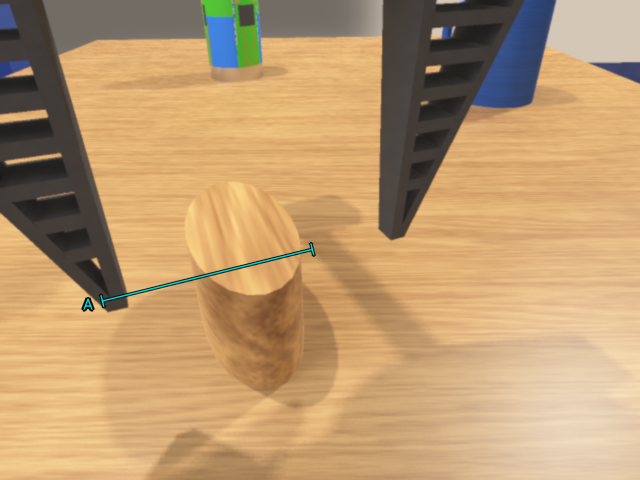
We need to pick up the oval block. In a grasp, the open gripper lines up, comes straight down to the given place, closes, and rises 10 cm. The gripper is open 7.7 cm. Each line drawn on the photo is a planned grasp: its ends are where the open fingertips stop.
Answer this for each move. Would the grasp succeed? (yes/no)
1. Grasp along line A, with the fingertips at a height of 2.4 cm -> yes
